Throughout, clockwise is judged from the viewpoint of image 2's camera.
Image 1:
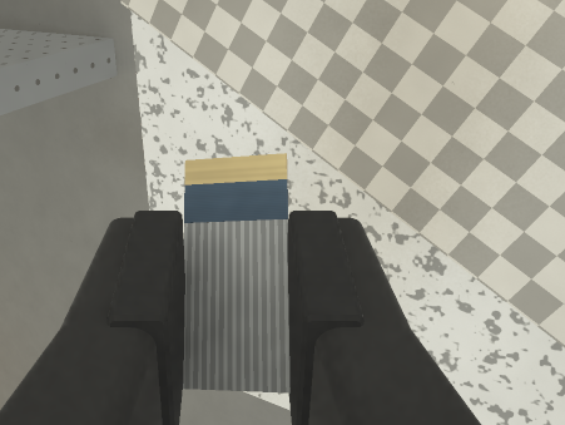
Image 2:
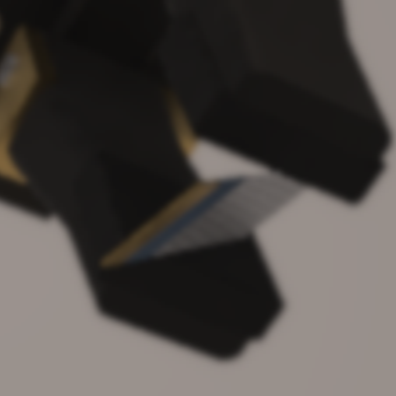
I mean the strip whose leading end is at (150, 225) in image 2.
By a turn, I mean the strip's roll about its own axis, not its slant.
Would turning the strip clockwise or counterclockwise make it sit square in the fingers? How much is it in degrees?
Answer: 17° counterclockwise

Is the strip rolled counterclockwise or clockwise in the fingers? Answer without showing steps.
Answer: clockwise
